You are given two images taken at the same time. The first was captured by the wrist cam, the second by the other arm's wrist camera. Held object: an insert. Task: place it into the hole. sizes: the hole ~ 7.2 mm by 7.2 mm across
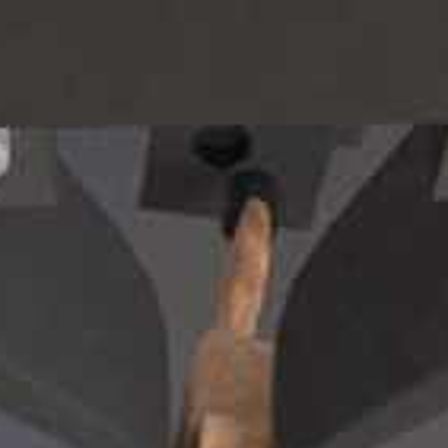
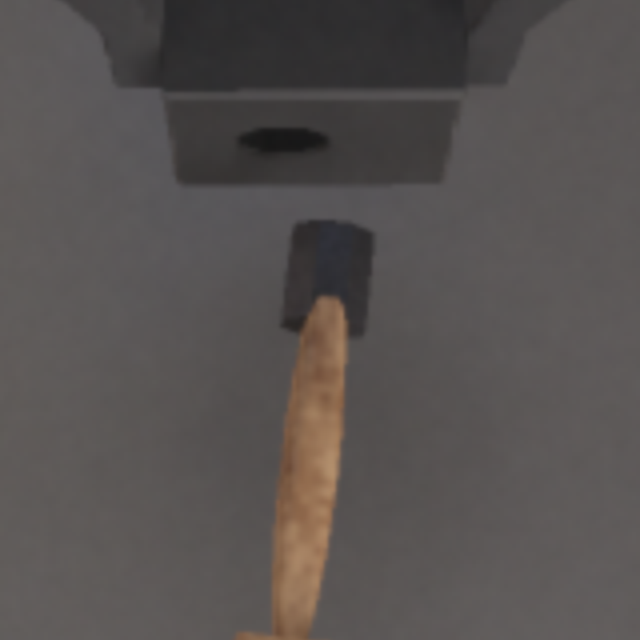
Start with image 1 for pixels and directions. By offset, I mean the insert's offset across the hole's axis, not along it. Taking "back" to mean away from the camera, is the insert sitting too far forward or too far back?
too far back
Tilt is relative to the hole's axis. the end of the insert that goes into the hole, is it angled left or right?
right
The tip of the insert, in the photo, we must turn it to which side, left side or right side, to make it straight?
left
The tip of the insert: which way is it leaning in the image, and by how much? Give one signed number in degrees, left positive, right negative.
-6.3°
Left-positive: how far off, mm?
-4.0 mm
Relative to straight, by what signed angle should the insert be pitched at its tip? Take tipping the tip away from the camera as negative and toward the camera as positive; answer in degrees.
+2.0°
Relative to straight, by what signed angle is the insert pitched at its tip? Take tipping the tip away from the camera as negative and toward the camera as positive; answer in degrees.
-2.0°
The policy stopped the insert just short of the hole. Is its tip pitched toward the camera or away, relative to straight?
Its tip is pitched away from the camera.
